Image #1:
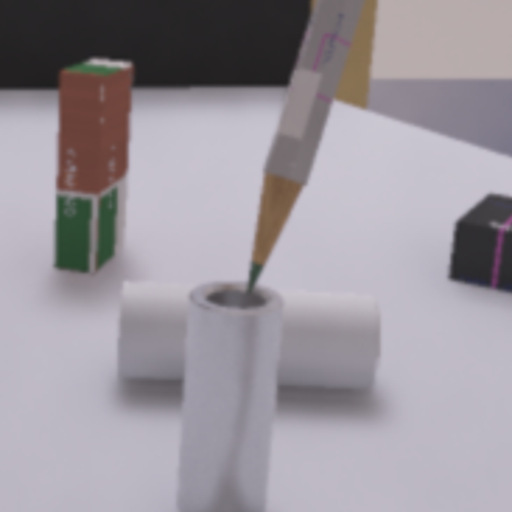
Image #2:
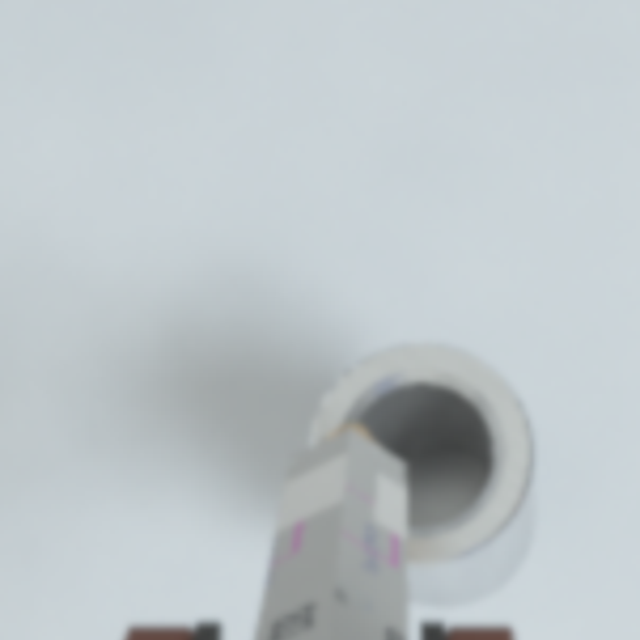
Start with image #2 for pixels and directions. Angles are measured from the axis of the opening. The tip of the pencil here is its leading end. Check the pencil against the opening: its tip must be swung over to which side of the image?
Right
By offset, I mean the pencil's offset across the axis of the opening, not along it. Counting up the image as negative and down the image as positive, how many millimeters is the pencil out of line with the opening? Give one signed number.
-2.1 mm
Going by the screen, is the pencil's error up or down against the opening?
The error is up on the screen.
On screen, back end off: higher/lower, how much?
Lower, 21°
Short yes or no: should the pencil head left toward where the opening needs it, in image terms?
No
